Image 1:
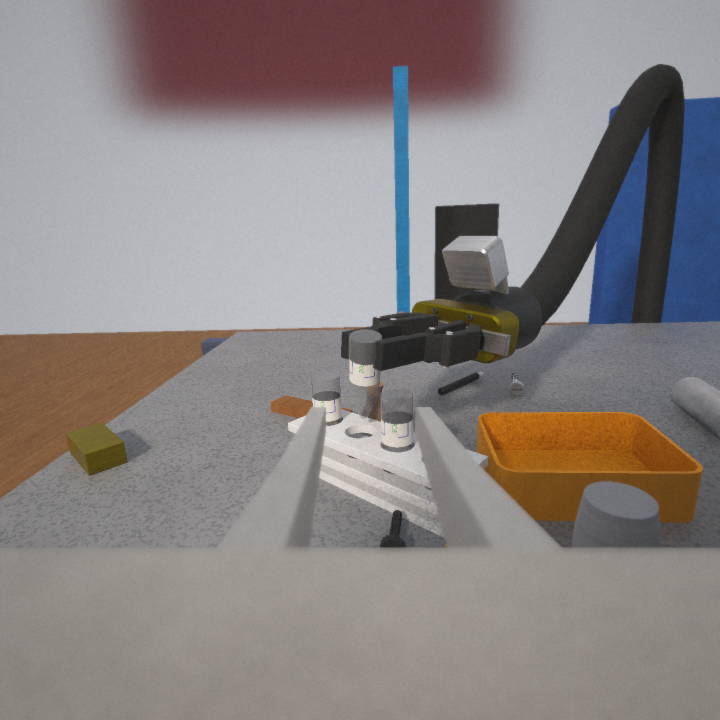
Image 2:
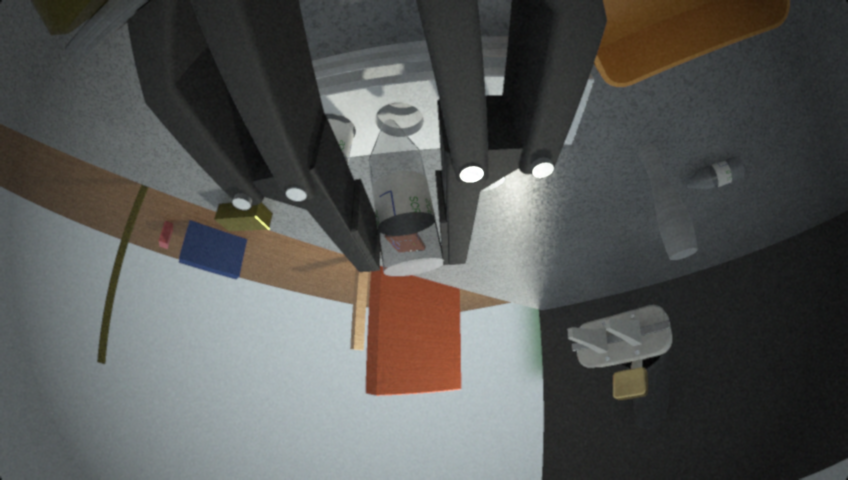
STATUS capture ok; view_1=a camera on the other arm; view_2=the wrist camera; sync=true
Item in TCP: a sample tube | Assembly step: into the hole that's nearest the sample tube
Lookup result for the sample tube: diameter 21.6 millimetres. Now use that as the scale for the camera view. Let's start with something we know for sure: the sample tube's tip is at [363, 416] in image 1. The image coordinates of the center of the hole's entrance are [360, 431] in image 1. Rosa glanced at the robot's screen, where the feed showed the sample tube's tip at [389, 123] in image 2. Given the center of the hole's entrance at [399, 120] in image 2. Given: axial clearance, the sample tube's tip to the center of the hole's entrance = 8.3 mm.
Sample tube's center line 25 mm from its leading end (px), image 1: [364, 387]
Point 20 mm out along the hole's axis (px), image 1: [359, 405]
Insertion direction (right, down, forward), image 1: [0.04, 0.96, 0.28]
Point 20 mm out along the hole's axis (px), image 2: [396, 152]
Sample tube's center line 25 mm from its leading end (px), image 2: [396, 169]
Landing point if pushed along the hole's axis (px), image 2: [390, 110]
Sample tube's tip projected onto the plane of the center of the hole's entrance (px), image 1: [363, 427]
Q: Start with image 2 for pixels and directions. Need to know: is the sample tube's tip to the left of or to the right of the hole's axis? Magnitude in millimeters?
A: 5 mm left
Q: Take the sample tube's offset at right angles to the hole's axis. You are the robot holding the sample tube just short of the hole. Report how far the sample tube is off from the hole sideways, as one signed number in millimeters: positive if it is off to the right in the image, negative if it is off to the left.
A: -5 mm
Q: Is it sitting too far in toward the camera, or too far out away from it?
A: Too far in toward the camera
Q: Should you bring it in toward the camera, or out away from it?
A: Out away from it
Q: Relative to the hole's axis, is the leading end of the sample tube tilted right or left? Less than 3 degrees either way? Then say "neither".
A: Left
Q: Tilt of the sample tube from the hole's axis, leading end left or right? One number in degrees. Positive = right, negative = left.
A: -12
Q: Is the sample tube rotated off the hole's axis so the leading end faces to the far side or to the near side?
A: Near side
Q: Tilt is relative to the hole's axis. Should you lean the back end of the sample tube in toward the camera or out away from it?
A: toward
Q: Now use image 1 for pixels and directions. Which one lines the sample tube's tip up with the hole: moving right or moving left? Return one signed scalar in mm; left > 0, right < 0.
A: 3
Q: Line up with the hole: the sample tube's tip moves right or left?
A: Left
